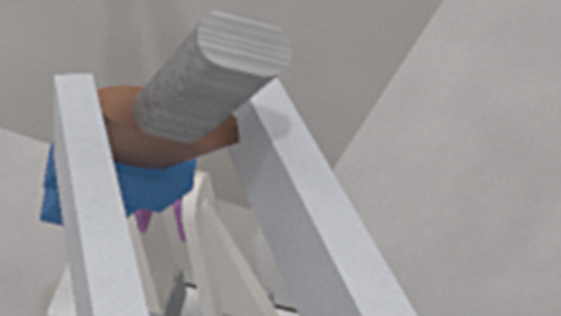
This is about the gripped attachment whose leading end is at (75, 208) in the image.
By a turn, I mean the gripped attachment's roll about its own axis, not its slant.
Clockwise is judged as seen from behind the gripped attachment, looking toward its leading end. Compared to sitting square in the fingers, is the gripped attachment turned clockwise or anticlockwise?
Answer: clockwise
